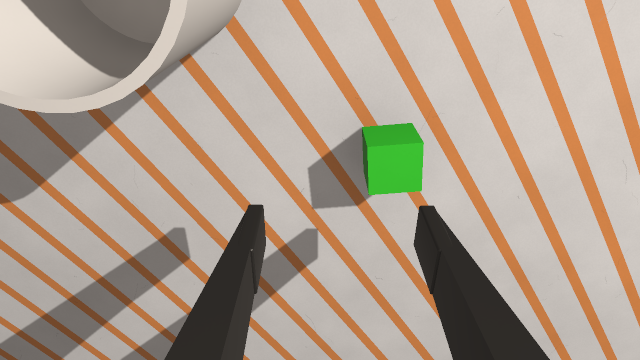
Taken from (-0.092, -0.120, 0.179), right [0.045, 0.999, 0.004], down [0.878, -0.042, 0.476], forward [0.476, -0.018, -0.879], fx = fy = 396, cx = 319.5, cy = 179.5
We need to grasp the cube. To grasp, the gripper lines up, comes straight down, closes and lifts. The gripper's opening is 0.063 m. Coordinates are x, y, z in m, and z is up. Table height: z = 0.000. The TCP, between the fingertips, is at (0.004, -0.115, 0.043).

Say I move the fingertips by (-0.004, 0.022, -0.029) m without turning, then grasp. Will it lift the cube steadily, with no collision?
Yes
